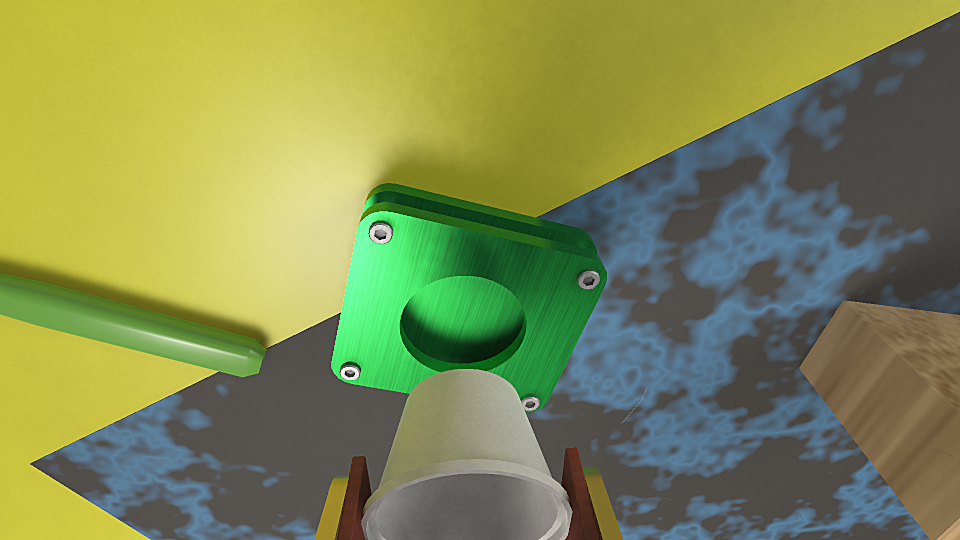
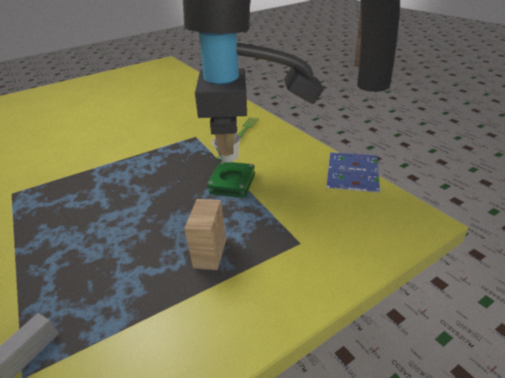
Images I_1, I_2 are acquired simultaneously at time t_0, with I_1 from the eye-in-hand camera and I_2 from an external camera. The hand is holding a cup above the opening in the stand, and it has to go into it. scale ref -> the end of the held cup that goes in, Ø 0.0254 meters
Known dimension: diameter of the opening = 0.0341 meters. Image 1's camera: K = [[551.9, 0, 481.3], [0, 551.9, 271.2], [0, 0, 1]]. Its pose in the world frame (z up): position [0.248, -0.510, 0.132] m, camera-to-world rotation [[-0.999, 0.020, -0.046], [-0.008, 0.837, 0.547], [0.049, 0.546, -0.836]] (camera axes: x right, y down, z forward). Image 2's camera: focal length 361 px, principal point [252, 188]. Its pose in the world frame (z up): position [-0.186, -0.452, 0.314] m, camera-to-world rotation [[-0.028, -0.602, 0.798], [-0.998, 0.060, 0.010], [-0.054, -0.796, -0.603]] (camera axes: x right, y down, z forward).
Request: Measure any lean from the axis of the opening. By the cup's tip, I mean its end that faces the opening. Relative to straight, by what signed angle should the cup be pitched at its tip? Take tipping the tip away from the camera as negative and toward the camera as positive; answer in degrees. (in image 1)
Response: -5°

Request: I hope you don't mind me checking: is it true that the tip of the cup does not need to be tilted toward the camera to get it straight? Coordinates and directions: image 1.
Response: Yes

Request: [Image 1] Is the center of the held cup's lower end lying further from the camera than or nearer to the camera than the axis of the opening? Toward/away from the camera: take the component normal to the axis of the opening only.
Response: Nearer

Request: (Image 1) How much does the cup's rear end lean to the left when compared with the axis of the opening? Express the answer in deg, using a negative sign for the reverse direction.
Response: -1
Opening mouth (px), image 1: [463, 328]
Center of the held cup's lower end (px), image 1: [463, 407]
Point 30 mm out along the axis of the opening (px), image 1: [466, 413]
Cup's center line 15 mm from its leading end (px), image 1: [465, 467]
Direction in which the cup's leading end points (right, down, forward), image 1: [-0.06, -0.62, 0.78]
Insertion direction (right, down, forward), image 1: [-0.05, -0.55, 0.84]
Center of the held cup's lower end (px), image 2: [229, 157]
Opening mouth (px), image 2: [231, 174]
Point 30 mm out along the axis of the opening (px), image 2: [229, 156]
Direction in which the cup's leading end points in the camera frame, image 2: [0.14, 0.78, 0.61]
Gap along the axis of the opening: 29 mm
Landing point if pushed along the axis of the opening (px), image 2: [231, 173]
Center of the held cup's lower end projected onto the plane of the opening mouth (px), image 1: [460, 325]

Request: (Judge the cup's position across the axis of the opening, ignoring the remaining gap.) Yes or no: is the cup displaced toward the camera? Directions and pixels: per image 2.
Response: No
